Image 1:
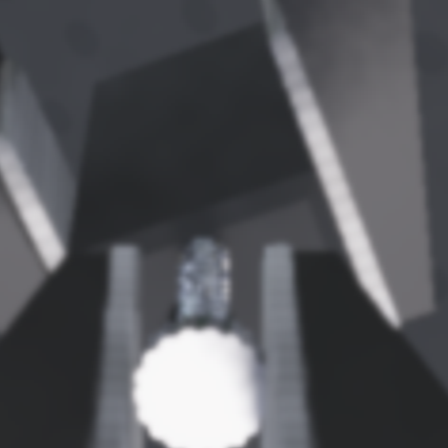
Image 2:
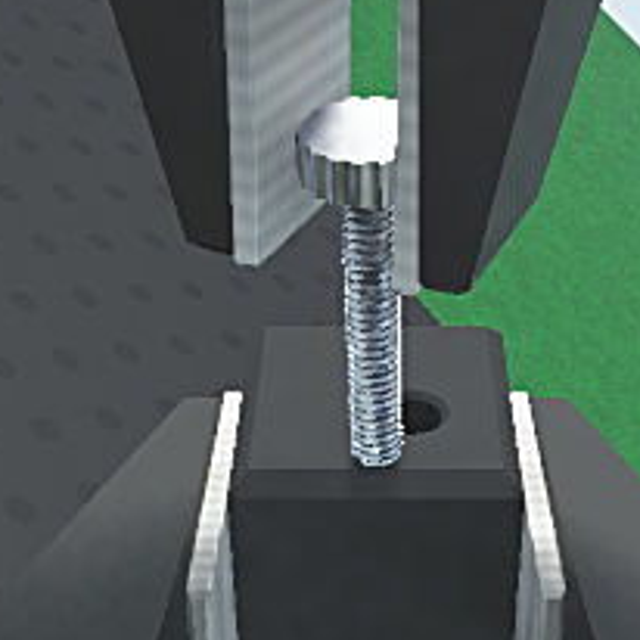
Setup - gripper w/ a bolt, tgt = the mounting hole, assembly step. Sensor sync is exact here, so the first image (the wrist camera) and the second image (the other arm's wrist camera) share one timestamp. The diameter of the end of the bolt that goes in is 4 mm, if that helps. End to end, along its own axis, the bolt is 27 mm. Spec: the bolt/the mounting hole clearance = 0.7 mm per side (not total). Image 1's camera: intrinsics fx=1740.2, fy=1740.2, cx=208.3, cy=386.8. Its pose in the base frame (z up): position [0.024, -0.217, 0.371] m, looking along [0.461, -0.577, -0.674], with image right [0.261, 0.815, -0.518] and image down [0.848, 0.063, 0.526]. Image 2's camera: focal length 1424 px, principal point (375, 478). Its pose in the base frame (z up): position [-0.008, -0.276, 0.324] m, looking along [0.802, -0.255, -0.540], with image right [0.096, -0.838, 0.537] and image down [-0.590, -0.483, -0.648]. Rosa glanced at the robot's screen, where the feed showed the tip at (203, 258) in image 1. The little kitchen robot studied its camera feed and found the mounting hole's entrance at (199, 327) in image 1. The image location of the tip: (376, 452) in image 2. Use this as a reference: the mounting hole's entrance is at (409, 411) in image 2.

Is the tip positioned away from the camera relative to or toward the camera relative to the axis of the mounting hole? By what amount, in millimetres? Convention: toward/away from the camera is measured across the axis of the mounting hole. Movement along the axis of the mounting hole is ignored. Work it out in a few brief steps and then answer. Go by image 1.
Image 1: tip at (203, 258), mounting hole at (199, 327)
Image 2: tip at (376, 452), mounting hole at (409, 411)
Let g be the gap along the axis, d the offset away from image 1's camera, and s the offset to the right in image 1
s ≈ 0.4 mm
In image 1 it looks -5.9 mm out along the axis: 0.45 g + 0.89 d = -5.9
In image 2 it looks -3.2 mm out along the axis: 0.83 g + 0.52 d + 0.18 s = -3.2
Solving: g = 0.3 mm, d = -6.8 mm
Answer: Toward, 6.8 mm

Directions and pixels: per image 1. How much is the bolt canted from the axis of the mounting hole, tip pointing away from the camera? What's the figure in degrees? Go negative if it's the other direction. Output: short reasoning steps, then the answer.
Tip at (203, 258)
20 mm back along its center line: (203, 351)
If it were straight, that would be at (204, 367)
The difference has a component of 16.2 px toward the camera
At about 11.84 px/mm, that's 16.2 / 11.84 = 1.4 mm
Its back end leans asin(1.4 / 20) = 4° that way, so its tip points away from the camera
Answer: +4
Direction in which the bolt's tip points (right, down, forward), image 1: [0.00, -0.42, 0.91]
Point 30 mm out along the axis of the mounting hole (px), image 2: (415, 51)
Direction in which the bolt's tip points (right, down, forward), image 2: [0.02, 0.77, 0.64]
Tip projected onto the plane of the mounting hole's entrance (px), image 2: (376, 455)
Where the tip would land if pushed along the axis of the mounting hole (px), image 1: (203, 256)

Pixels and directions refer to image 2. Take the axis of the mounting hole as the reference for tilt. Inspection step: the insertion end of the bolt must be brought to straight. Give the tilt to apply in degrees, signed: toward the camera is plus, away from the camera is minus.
4°

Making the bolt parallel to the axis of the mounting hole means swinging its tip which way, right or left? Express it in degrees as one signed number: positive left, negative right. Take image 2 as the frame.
+1
